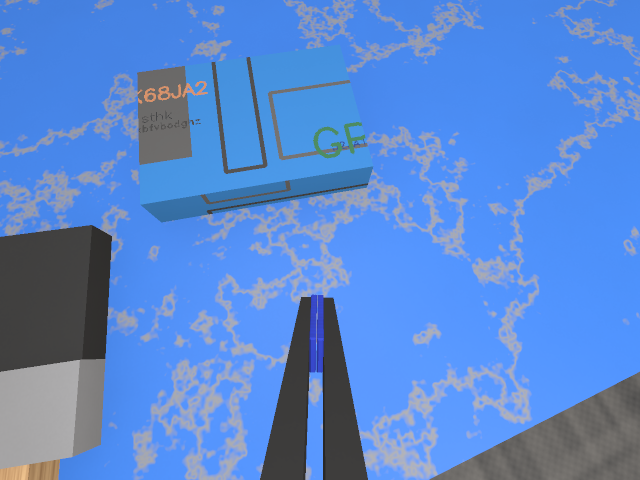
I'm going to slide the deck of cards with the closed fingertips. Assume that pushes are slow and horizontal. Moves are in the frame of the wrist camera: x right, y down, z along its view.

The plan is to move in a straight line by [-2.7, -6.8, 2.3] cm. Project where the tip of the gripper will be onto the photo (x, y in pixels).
[250, 126]

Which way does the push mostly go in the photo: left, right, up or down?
up

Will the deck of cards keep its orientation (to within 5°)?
Yes.

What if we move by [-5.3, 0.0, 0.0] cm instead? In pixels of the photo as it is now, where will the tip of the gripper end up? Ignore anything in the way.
[156, 310]

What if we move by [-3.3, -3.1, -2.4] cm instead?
[189, 211]
